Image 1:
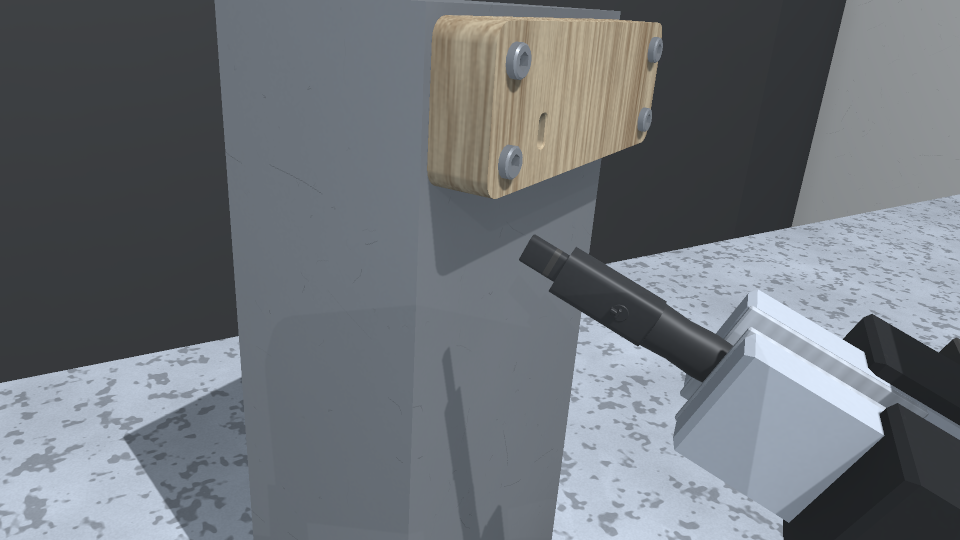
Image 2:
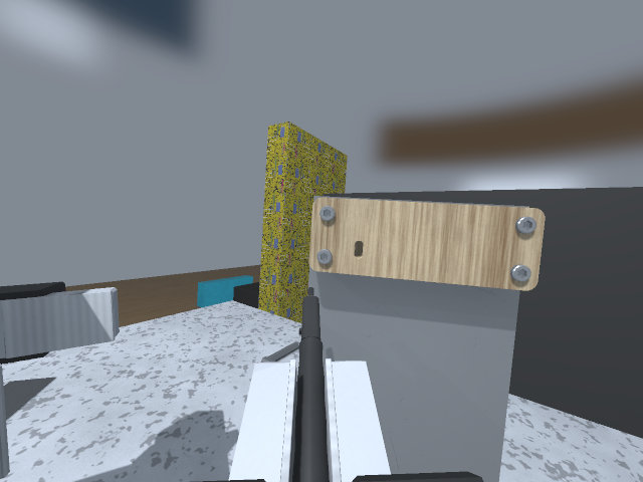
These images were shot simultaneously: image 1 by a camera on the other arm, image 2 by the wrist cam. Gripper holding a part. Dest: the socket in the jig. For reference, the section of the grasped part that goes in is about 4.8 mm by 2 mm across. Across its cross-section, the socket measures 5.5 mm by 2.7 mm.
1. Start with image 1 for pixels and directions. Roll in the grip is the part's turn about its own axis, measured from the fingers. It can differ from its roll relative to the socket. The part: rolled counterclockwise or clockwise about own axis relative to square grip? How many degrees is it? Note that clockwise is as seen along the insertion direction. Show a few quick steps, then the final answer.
Across its leading end, its midline runs from (519, 259) to (533, 234)
Square in the fingers, that would run from (519, 259) to (533, 234)
So it's rolled about 0°
So: 0 degrees
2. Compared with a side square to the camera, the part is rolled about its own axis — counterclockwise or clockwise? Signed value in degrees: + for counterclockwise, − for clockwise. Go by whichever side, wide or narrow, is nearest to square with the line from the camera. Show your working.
Across its leading end, its midline runs from (519, 259) to (533, 234)
Square to the camera, that would run from (517, 260) to (534, 233)
So it's rolled about 27° counterclockwise
So: +27
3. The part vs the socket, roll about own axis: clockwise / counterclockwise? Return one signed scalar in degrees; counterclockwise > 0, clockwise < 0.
+1
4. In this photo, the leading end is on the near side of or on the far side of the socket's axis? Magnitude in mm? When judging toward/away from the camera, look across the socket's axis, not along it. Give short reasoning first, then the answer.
Leading end at (526, 247), socket at (542, 131)
Gap along the axis ≈ 6.2 mm
Pushed straight in, it lands at (491, 238)
Its miss has a component of 27.4 px to the near side
Scale that way ≈ 2.77 px/mm
Offset = 27.4 / 2.77 = 9.9 mm
So: 9.9 mm to the near side
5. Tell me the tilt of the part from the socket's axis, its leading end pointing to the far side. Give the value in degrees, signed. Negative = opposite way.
-18
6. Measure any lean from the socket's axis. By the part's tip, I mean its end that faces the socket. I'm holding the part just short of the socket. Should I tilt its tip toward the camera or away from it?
Away from the camera.
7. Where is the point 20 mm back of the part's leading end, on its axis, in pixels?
(639, 316)
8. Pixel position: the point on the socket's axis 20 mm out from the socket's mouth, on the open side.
(659, 150)
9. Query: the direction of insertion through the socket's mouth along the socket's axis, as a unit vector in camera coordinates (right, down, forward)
[-0.85, -0.25, 0.47]
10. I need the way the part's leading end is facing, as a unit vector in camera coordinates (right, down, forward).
[-0.84, -0.53, 0.12]
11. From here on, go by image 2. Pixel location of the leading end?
(311, 293)
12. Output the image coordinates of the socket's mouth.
(358, 249)
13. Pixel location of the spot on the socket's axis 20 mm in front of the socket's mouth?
(358, 255)
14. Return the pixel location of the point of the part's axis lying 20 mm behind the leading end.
(310, 341)
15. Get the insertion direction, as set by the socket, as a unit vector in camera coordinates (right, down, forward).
[0.15, -0.04, 0.99]
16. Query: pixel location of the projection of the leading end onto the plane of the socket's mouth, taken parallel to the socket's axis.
(314, 288)
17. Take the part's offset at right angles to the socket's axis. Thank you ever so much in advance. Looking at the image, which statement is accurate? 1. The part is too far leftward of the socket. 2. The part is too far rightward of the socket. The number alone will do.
1
